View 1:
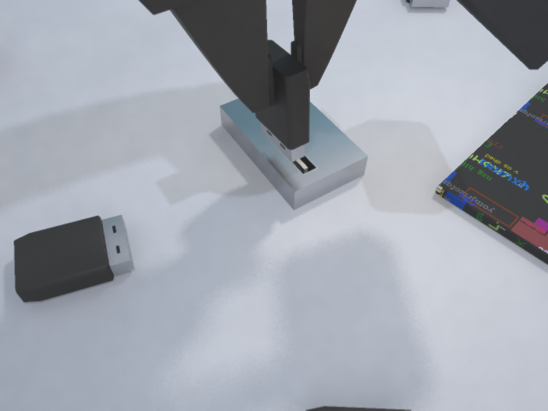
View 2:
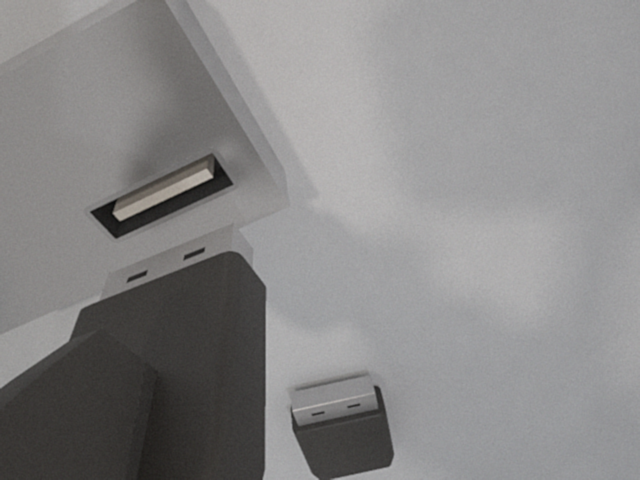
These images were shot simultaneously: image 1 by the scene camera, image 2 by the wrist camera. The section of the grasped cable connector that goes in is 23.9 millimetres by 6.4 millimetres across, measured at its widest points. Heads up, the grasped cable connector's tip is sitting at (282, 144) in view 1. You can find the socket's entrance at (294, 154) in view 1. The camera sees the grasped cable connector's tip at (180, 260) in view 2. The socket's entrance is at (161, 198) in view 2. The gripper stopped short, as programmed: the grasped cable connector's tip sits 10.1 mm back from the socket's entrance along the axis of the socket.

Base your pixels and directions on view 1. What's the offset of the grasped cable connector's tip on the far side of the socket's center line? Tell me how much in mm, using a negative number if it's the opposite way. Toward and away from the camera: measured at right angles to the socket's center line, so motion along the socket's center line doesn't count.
-4
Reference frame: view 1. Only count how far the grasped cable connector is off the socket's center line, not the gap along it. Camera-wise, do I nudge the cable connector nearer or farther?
farther
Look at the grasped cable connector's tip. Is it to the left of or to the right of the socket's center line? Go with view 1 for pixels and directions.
left
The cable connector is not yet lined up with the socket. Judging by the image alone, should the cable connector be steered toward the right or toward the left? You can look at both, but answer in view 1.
Toward the right
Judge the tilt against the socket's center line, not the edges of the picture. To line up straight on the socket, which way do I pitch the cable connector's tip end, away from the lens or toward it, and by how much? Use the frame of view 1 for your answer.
Away from the lens, 2°
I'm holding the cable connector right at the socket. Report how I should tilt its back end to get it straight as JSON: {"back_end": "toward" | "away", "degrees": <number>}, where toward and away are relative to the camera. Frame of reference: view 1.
{"back_end": "toward", "degrees": 2}
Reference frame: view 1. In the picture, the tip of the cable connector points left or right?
right
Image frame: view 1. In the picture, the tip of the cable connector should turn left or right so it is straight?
left
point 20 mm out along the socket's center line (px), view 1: (295, 120)
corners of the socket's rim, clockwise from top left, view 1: (272, 141), (285, 135), (316, 167), (303, 174)
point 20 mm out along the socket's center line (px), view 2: (144, 276)
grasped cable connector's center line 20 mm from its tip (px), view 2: (161, 362)
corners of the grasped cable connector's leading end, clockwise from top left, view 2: (108, 272), (233, 221), (253, 248), (132, 295)
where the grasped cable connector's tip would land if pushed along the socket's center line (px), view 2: (185, 224)
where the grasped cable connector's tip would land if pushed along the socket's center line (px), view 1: (282, 160)
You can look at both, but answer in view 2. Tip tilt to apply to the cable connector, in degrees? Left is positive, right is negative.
+2°
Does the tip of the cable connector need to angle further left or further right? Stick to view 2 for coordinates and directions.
Further left
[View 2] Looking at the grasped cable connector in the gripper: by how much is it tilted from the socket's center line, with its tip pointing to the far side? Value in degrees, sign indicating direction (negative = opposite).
-3
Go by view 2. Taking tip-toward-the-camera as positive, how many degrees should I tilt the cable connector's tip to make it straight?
-3 degrees
